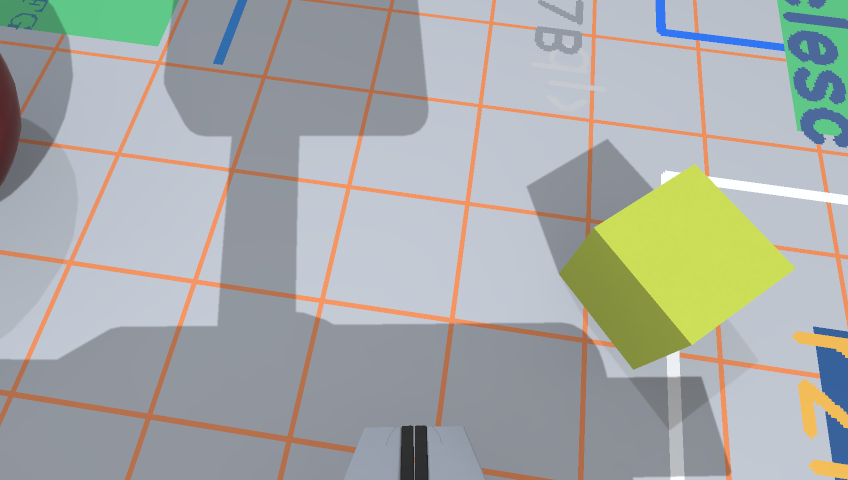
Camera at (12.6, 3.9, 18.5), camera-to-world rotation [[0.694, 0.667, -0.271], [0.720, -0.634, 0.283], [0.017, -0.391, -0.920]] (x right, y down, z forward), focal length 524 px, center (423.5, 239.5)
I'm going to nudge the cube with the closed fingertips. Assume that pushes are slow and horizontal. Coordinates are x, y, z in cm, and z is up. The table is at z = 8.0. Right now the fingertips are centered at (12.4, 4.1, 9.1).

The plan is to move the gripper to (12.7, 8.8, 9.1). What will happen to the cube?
It slides, and turns clockwise by about 15° (seen from above).
